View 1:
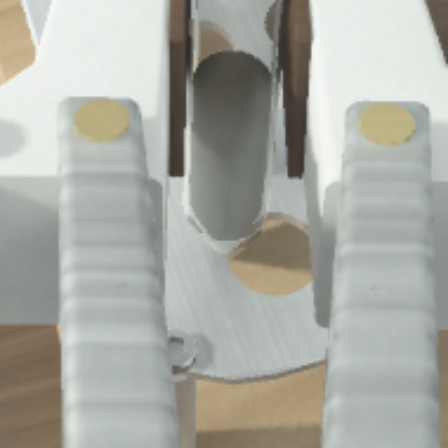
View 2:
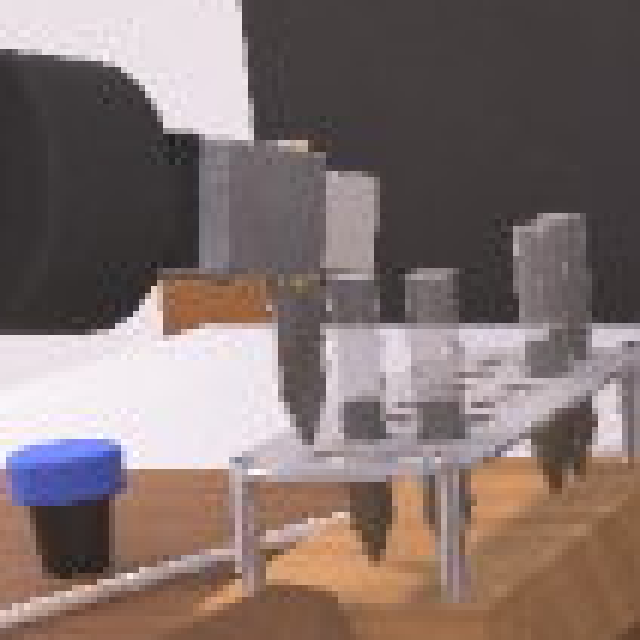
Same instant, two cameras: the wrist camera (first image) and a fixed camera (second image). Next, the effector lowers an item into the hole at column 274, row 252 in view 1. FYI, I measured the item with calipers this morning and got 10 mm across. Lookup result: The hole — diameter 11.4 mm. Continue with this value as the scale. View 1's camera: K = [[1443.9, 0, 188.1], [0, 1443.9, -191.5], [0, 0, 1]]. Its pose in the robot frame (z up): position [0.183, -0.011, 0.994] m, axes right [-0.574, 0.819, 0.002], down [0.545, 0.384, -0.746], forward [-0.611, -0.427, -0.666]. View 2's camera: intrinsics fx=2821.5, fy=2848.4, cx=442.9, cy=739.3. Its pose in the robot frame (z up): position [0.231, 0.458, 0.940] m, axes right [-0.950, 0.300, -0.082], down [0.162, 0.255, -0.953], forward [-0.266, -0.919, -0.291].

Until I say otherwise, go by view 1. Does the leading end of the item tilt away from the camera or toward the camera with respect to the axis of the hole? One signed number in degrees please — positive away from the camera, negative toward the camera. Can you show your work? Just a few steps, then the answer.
If it were straight, the item would be seen about 31° from end-on
It's seen about 31° from end-on
Its top leans 31 - 31 = 0°
=> 0
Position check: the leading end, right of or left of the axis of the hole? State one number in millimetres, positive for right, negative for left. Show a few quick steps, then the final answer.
Leading end at [223, 244], hole at [274, 252]
Gap along the axis ≈ 1.6 mm
Pushed straight in, it lands at [223, 252]
Its miss has a component of 50.6 px left
Scale that way ≈ 8.24 px/mm
Offset = 50.6 / 8.24 = 6.1 mm
=> -6.1
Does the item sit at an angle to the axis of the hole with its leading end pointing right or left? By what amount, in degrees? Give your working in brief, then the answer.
Leading end at [223, 244]
30 mm back along its center line: [232, 92]
If it were straight, that would be at [228, 92]
The difference has a component of 3.4 px right
At about 9.35 px/mm, that's 3.4 / 9.35 = 0.4 mm
Its top leans asin(0.4 / 30) = 1° that way, so its leading end points left
=> left, 1°
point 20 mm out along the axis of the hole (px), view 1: [281, 156]
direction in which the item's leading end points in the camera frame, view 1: [-0.01, 0.75, 0.67]
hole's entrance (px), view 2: [333, 454]
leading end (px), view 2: [308, 444]
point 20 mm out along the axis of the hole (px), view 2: [323, 349]
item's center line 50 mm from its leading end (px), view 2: [285, 178]
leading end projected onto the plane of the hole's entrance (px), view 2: [309, 452]
